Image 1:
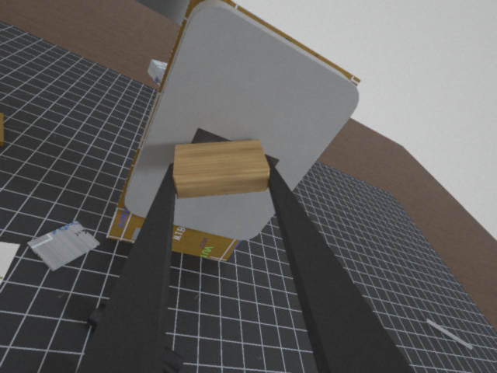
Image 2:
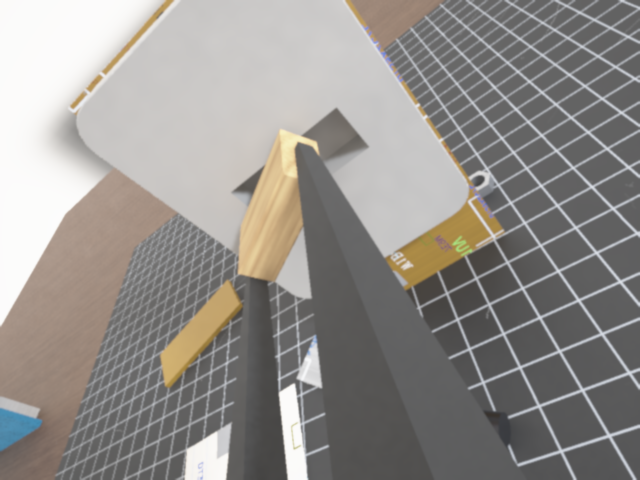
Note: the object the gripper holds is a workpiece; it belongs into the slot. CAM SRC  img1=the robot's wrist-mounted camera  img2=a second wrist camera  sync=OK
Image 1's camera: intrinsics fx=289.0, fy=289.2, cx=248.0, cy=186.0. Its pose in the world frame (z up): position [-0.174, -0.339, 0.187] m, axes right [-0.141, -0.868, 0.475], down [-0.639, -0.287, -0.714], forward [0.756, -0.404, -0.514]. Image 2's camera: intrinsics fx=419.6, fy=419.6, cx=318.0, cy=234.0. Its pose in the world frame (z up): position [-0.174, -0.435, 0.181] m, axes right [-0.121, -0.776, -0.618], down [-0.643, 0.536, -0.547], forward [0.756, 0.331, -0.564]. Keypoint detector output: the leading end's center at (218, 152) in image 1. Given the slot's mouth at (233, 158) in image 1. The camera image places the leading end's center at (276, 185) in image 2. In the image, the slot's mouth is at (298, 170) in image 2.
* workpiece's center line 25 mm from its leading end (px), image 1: (222, 180)
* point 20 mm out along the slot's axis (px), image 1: (237, 181)
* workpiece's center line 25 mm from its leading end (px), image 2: (278, 227)
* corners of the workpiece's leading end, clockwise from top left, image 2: (281, 130), (312, 142), (272, 231), (243, 223)
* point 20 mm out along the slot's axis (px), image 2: (304, 202)
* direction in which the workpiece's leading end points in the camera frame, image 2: [-0.10, -0.63, 0.77]
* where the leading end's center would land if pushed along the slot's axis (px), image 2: (276, 183)
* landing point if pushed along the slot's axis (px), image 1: (218, 150)
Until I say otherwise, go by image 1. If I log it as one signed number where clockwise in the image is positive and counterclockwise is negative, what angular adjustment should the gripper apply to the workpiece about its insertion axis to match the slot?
28°
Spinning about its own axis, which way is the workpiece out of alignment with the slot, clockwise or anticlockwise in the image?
It's out anticlockwise.
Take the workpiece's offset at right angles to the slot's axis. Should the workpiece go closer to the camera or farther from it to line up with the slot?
Farther
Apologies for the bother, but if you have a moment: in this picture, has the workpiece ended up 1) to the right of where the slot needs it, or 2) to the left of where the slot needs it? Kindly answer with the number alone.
2
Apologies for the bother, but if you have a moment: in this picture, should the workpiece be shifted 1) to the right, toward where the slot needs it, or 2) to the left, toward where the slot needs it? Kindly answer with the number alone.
1
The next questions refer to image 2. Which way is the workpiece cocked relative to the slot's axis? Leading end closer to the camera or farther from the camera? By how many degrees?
farther, 1°
